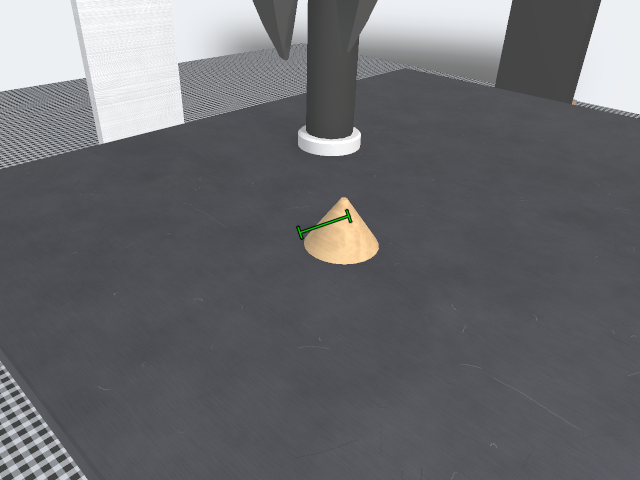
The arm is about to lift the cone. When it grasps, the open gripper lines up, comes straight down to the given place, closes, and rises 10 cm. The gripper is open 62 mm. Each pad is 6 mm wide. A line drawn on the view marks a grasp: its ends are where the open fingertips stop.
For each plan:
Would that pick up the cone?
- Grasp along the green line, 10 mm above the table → No
